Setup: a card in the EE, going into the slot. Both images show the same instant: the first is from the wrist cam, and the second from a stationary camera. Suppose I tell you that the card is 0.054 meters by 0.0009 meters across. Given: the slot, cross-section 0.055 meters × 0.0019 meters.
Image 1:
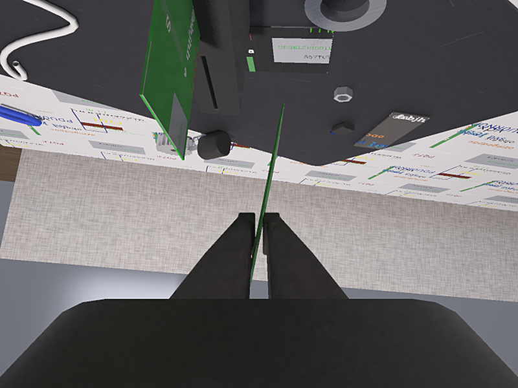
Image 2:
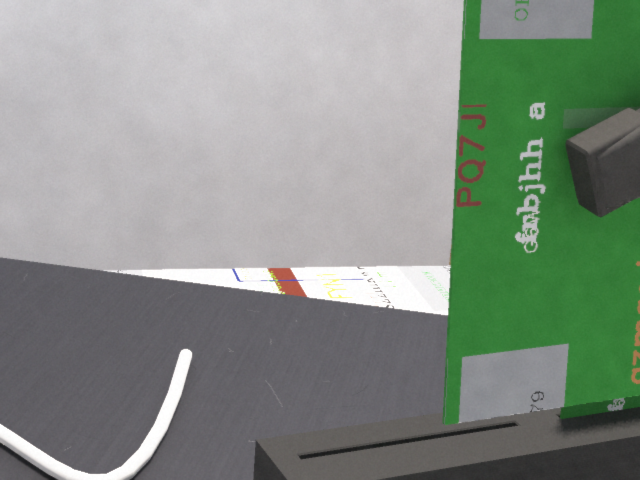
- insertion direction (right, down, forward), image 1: [0.08, -0.97, 0.21]
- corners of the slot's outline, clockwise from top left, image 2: x=300, y=454, x=512, y=421, x=517, y=425, x=303, y=458
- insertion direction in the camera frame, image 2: [-0.07, 0.94, 0.32]
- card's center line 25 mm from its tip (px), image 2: x=572, y=282
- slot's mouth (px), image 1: x=210, y=86
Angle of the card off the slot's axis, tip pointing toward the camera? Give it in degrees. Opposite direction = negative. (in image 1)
1
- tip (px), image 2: x=563, y=406
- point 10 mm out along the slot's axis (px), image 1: x=208, y=104
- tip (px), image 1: x=279, y=128
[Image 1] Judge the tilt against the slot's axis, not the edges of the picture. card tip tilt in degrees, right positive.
6
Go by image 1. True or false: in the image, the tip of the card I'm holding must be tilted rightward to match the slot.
False
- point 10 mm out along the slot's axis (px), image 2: x=417, y=398
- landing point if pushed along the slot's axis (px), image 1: x=283, y=80
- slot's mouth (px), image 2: x=412, y=439
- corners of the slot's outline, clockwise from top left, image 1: x=201, y=56, x=205, y=57, x=218, y=109, x=214, y=109
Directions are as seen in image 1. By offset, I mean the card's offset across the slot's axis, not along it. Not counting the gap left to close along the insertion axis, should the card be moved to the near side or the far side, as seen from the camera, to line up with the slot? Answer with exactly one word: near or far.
far
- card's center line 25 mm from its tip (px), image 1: x=269, y=179
